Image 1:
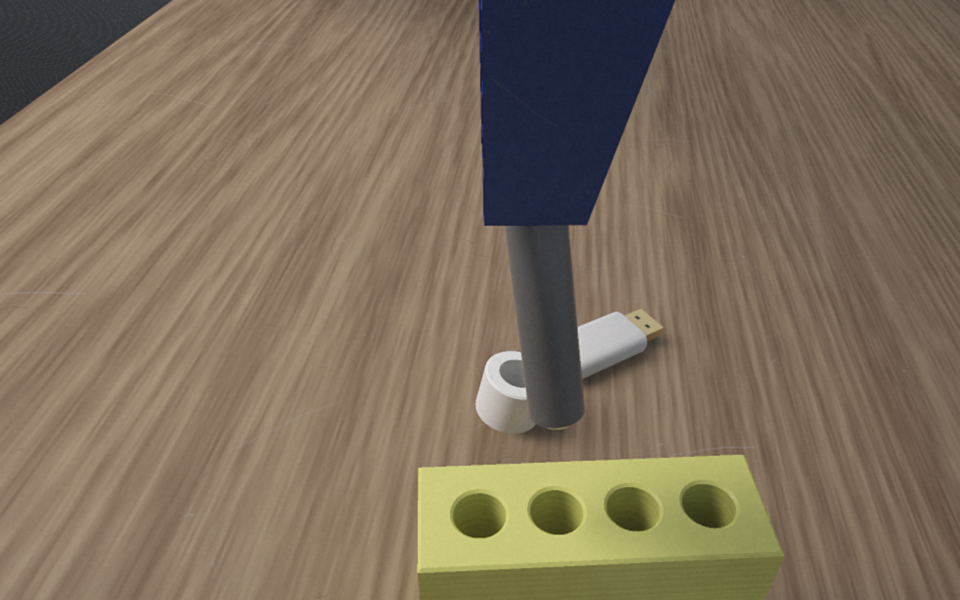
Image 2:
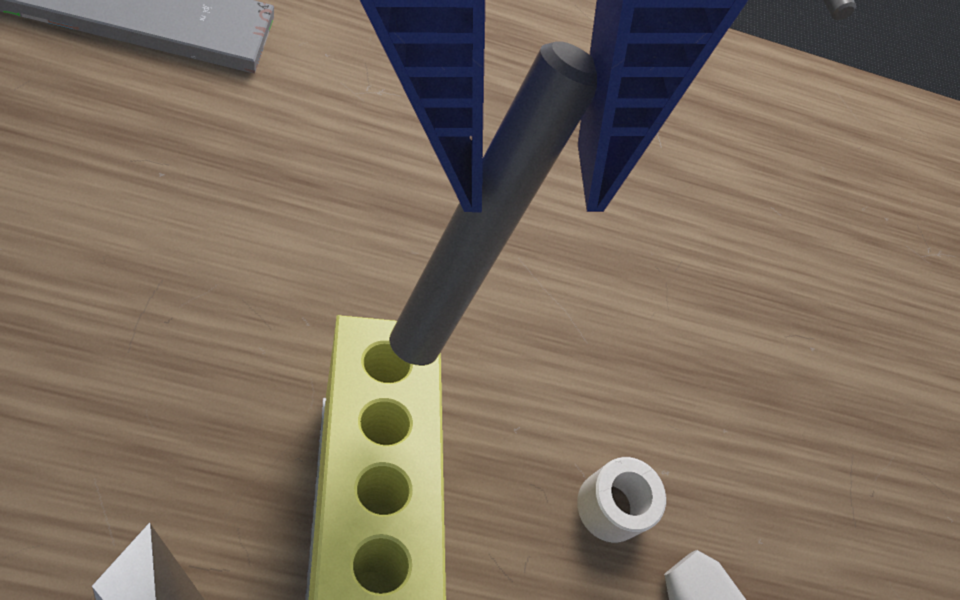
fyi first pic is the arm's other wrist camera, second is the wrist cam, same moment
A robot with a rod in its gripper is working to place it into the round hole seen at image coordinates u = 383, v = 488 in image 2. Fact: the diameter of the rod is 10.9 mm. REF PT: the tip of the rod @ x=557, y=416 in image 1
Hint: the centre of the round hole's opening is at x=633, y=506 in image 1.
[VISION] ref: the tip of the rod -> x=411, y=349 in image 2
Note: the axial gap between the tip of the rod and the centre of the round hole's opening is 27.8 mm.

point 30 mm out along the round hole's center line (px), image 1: x=653, y=411
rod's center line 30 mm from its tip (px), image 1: x=542, y=278
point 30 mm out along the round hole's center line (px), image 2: x=403, y=420
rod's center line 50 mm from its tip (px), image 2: x=519, y=158
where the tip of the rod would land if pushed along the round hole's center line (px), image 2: x=393, y=416
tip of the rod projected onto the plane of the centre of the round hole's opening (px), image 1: x=548, y=503
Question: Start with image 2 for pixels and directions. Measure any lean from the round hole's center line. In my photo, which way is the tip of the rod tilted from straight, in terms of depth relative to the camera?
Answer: Toward the camera
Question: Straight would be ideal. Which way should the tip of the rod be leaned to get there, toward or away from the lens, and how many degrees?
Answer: Away from the lens, 10°
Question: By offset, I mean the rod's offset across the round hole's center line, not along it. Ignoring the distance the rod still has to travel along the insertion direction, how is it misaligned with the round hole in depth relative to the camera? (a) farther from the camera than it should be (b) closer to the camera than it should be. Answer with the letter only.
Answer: a
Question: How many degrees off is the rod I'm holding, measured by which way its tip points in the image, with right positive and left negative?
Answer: -10°
